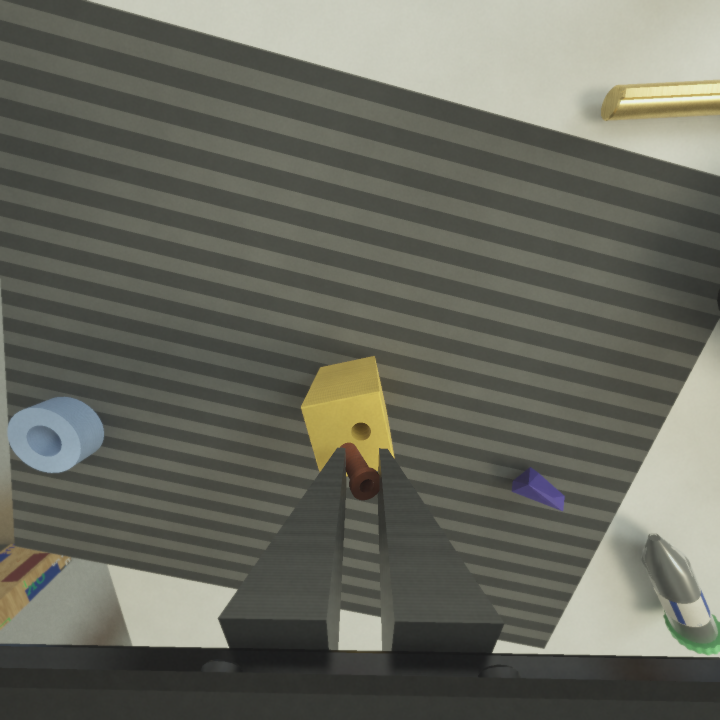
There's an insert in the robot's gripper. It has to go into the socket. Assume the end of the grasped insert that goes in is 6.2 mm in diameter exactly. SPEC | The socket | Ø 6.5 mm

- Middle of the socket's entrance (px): (360, 431)
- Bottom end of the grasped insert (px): (347, 451)
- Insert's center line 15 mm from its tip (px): (363, 479)
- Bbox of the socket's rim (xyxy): [351, 422, 370, 440]
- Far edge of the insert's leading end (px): (347, 460)
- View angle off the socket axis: 27°
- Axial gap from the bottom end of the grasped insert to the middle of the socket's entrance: 7.3 mm
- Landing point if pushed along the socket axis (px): (348, 440)

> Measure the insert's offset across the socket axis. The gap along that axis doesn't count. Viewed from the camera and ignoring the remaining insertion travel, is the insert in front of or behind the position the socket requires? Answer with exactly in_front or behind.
behind

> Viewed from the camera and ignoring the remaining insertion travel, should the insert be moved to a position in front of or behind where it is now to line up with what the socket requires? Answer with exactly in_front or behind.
in_front

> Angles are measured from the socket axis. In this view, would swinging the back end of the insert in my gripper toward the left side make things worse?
No

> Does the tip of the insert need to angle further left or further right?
Further right

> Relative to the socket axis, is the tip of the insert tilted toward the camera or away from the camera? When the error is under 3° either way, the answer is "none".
none
